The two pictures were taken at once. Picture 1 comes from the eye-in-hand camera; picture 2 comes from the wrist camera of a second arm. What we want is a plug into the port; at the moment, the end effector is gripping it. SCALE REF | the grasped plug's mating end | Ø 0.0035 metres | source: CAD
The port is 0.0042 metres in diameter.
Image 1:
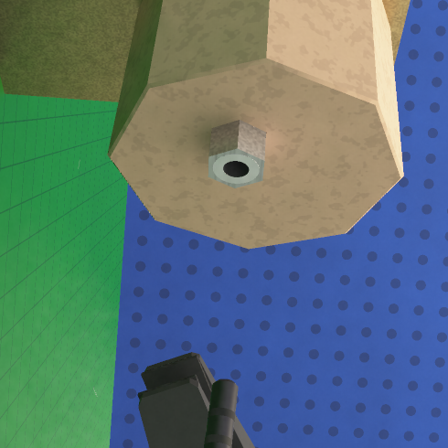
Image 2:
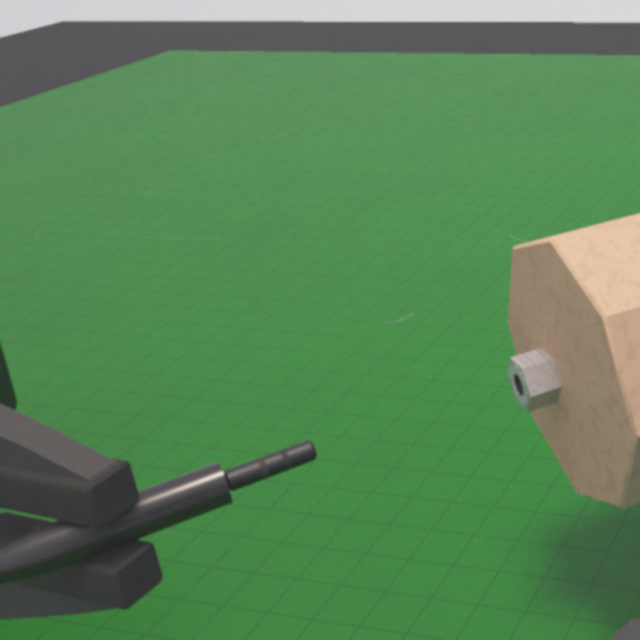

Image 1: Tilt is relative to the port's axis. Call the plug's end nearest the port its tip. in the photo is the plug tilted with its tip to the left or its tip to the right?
right
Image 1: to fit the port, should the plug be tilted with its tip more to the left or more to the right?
left
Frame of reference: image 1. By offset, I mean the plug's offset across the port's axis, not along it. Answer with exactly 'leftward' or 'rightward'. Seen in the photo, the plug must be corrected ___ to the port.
leftward
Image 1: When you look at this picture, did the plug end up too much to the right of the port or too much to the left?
right
